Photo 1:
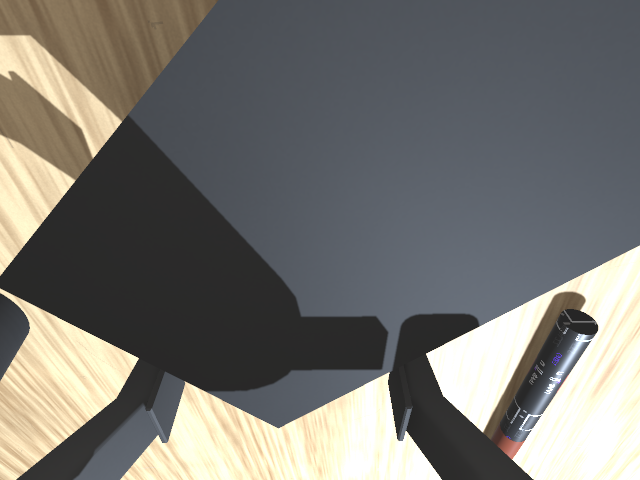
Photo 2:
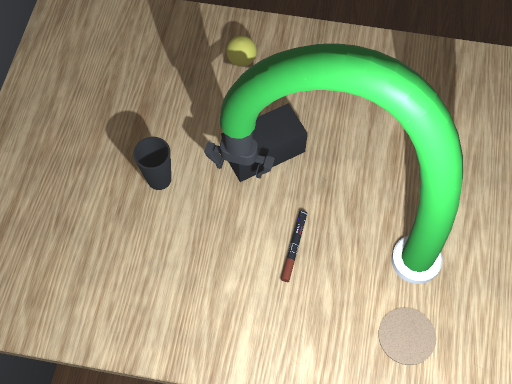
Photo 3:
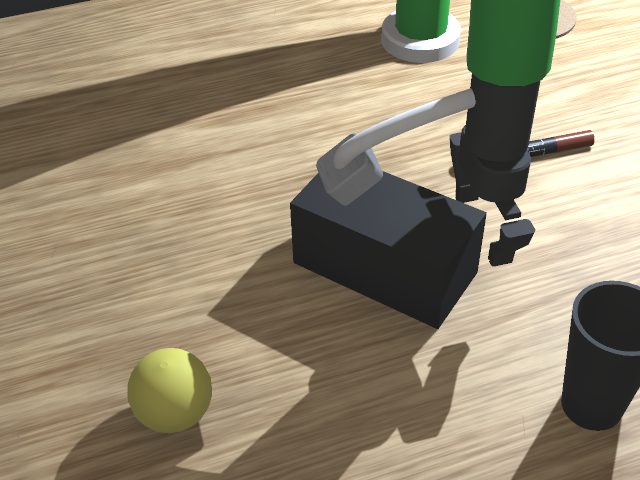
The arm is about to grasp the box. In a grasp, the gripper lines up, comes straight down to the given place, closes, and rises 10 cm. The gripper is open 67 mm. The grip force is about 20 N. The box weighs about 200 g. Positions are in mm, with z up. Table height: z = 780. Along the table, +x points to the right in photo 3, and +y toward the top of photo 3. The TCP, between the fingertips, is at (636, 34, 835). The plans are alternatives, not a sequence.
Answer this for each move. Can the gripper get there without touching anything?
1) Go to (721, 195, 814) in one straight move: Yes.
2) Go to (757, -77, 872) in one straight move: No.
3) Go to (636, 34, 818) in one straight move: Yes.
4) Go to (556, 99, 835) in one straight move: No.
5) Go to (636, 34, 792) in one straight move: No.
